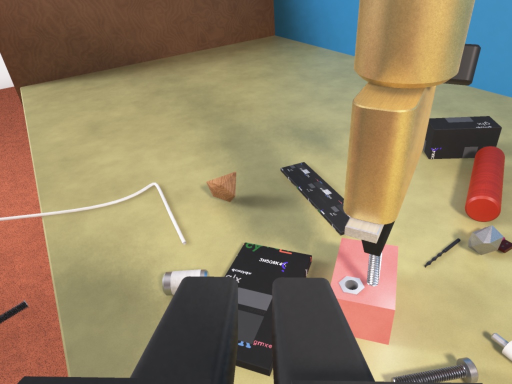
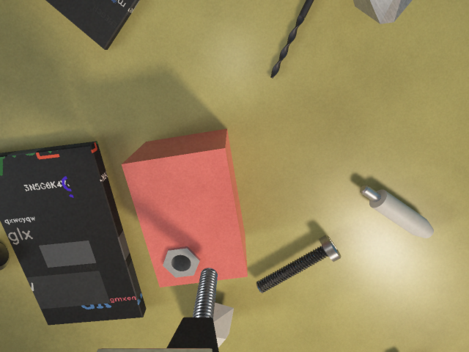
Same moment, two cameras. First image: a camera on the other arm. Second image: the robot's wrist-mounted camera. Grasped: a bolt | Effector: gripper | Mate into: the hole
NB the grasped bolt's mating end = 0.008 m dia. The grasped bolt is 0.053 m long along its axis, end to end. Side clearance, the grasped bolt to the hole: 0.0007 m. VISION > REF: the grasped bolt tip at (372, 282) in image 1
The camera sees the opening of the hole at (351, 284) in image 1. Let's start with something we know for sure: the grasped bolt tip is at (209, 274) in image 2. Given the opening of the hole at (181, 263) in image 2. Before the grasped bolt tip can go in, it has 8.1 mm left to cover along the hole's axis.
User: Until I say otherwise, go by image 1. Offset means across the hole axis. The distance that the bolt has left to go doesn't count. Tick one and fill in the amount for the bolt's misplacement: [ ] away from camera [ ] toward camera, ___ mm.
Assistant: Toward camera, 2.3 mm
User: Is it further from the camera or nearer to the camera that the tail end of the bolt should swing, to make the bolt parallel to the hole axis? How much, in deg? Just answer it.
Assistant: 0°
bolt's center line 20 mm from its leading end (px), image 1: (374, 260)
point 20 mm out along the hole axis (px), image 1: (353, 264)
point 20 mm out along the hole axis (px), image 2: (173, 293)
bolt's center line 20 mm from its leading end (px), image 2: (204, 308)
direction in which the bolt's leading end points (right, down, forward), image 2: [0.04, -0.37, 0.93]
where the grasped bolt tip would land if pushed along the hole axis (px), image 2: (210, 262)
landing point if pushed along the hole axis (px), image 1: (371, 290)
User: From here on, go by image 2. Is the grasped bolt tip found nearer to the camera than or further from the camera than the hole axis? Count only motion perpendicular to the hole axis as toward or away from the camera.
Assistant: nearer
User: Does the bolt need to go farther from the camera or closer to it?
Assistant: Farther from the camera, by 3.1 mm.
